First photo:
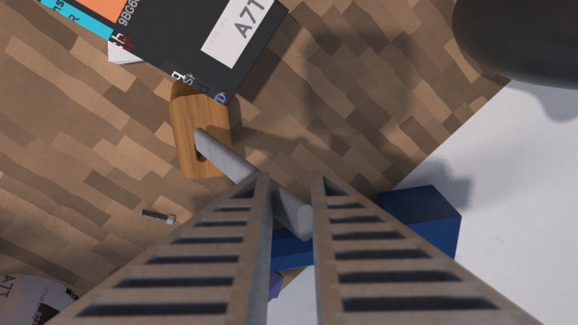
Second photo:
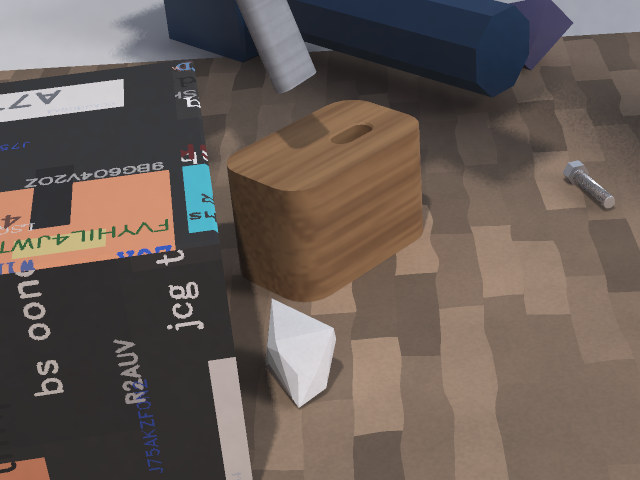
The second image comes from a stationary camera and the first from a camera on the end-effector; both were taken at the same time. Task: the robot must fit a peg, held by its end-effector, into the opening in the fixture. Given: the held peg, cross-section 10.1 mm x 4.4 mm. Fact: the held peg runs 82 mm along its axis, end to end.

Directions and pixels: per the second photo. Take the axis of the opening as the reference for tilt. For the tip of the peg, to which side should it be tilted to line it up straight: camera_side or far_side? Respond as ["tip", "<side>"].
["tip", "far_side"]
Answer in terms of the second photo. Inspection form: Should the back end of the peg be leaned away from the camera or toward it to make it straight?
The back end should be leaned 9° toward the camera.
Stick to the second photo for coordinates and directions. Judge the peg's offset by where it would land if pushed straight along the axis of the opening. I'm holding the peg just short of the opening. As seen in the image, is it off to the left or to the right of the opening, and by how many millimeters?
To the left, 10.3 mm
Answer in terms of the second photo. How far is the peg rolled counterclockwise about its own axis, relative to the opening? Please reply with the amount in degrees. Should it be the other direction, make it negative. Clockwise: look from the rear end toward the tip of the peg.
-1
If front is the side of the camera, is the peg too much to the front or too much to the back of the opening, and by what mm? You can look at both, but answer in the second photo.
Too much to the front, 8.5 mm.
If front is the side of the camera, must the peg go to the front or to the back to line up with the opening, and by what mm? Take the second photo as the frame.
To the back, 8.5 mm.
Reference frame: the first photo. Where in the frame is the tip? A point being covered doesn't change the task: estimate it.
(200, 139)
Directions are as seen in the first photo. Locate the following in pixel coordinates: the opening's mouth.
(201, 151)
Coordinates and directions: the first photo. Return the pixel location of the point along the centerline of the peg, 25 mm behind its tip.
(222, 157)
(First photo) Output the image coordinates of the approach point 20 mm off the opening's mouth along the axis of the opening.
(202, 173)
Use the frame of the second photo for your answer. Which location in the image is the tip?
(296, 82)
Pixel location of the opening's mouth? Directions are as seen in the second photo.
(351, 132)
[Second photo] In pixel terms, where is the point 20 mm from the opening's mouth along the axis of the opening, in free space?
(344, 43)
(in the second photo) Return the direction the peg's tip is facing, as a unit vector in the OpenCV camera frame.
[0.38, 0.86, 0.35]
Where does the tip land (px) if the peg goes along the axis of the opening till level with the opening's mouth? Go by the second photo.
(303, 155)
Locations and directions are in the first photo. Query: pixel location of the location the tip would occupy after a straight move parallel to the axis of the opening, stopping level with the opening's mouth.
(199, 124)
